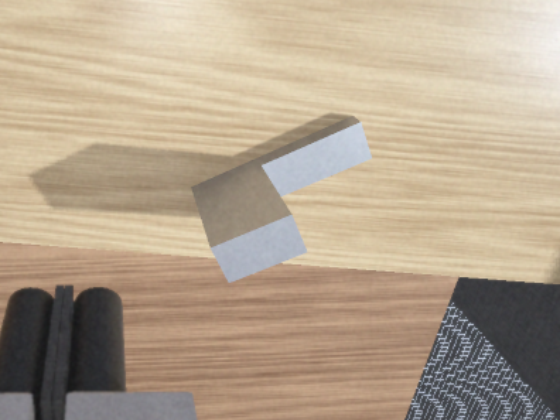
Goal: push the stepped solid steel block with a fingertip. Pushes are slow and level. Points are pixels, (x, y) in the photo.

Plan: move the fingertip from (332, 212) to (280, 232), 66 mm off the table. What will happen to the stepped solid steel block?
It slides along with almost no turn.
